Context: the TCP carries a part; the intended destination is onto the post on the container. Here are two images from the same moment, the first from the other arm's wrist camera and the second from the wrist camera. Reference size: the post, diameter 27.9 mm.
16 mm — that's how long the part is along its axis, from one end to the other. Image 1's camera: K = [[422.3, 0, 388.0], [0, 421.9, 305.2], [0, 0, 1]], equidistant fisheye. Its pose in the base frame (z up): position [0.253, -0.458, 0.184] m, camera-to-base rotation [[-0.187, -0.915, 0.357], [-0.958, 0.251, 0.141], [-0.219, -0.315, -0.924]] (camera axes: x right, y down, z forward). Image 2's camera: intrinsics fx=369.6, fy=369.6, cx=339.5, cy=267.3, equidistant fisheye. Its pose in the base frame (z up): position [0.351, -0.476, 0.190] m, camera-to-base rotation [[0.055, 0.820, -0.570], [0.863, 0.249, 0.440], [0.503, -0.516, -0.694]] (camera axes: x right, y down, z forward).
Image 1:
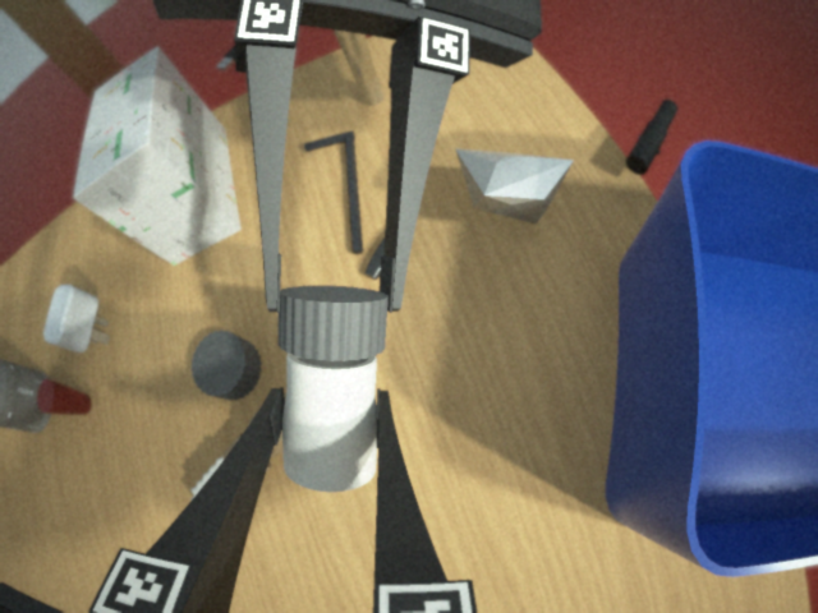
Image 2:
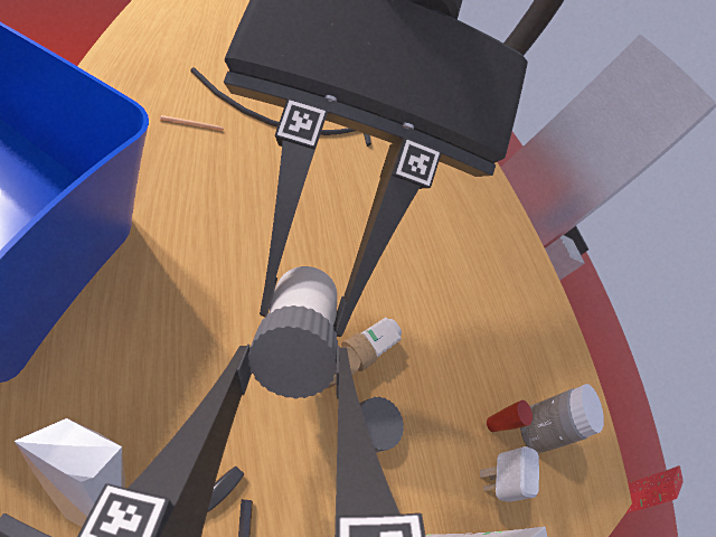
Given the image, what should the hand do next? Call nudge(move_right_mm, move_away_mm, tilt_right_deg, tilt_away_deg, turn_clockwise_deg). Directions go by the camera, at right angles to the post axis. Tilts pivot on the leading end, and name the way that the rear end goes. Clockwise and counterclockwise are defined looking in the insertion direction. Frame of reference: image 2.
nudge(-0.2, -0.1, 0, 0, 0)

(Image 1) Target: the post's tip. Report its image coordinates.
[331, 355]

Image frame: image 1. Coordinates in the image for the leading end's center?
[331, 344]

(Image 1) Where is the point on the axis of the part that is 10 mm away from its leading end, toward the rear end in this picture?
[332, 312]

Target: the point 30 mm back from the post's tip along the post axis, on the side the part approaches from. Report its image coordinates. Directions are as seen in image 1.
[335, 257]

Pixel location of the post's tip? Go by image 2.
[297, 336]

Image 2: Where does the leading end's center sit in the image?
[296, 341]

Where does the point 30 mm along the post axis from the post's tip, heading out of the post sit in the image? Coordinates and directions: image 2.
[287, 382]

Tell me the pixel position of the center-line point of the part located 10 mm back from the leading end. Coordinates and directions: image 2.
[293, 355]

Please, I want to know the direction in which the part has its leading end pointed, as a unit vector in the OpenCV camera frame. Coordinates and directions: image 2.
[0.01, -0.36, 0.93]

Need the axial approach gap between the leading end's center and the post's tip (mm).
3.4

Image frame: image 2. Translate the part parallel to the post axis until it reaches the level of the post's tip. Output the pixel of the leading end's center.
[297, 337]

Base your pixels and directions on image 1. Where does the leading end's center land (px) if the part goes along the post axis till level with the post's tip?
[331, 355]

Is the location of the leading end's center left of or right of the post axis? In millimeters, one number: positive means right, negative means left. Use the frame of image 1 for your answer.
-0.2
